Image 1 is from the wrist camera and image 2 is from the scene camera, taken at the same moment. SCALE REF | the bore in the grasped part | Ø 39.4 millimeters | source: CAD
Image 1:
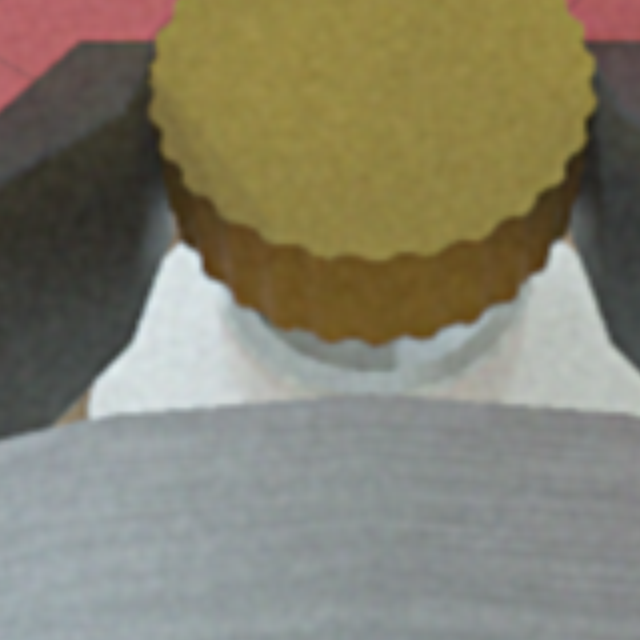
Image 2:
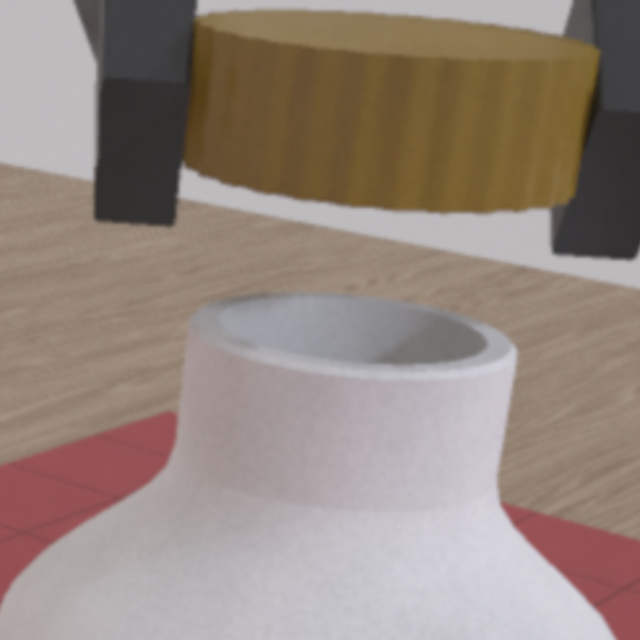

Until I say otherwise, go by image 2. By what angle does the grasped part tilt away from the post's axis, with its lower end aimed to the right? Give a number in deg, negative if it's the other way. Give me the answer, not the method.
0

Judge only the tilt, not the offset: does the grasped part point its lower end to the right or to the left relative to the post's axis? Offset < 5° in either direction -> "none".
none

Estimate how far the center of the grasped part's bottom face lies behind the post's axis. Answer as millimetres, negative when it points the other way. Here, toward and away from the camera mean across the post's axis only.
+0.2

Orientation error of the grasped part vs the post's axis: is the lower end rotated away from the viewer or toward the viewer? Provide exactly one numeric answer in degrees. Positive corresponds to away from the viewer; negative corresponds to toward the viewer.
0
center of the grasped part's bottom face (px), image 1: (372,162)
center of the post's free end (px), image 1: (373,251)
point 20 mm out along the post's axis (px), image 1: (373,149)
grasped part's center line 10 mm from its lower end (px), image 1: (371,104)
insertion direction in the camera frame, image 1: [0.00, 0.65, 0.76]
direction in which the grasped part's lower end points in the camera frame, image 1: [0.01, 0.65, 0.76]
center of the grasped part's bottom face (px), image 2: (373,174)
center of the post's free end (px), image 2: (351,329)
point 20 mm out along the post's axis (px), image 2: (374,156)
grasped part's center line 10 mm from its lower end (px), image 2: (385,84)
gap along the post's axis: 17.9 mm
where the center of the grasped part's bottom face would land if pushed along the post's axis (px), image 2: (352,328)
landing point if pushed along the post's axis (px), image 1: (372,253)
